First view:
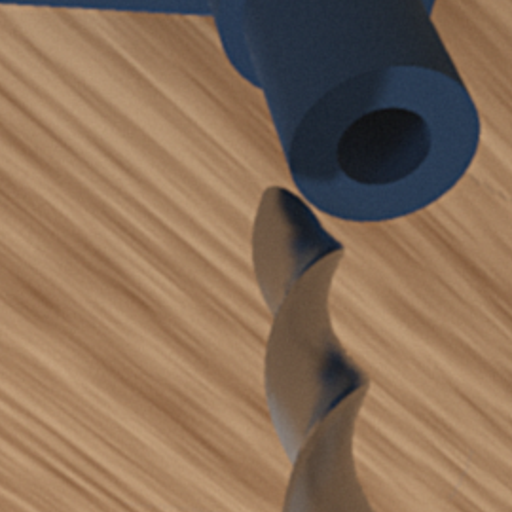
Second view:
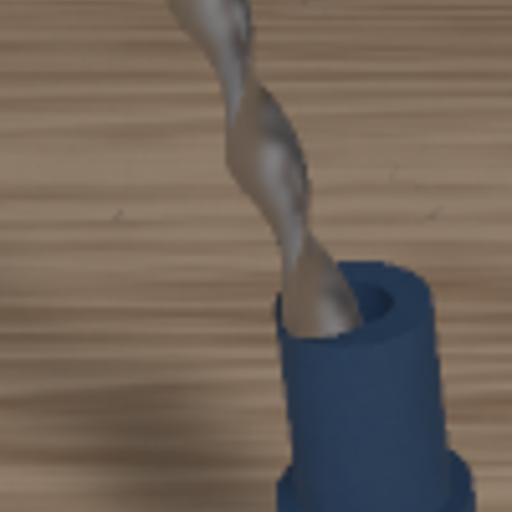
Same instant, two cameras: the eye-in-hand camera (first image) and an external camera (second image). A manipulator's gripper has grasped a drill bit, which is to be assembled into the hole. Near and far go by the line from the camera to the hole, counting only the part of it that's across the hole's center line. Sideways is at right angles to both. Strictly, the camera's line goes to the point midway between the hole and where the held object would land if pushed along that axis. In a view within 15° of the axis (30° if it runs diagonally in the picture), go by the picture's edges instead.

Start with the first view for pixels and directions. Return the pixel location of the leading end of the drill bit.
[293, 217]

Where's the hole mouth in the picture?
[384, 147]

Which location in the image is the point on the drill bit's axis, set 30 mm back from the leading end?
[328, 460]

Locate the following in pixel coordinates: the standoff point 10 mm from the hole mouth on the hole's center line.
[418, 227]

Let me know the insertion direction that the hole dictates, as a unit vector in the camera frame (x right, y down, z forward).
[0.00, -0.64, 0.77]

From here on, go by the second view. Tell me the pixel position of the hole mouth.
[353, 303]

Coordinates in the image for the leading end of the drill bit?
[325, 327]

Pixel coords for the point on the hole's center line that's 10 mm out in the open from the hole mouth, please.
[343, 209]

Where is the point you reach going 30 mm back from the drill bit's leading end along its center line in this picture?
[223, 42]

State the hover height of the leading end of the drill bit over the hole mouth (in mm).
2.7 mm

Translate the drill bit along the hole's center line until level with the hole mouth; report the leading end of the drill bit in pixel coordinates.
[328, 352]

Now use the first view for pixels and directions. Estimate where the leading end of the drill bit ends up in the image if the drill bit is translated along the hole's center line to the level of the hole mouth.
[286, 196]

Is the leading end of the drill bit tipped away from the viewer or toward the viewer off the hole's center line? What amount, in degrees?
Away, 10°

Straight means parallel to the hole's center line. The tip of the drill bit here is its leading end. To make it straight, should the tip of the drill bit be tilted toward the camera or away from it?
The tip should be tilted 10° toward the camera.

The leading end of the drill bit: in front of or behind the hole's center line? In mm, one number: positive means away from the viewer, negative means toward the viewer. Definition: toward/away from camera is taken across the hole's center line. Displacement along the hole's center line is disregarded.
1.3

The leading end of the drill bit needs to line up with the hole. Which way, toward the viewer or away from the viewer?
Toward

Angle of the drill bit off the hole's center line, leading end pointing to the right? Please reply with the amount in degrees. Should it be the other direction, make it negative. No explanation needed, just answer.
4
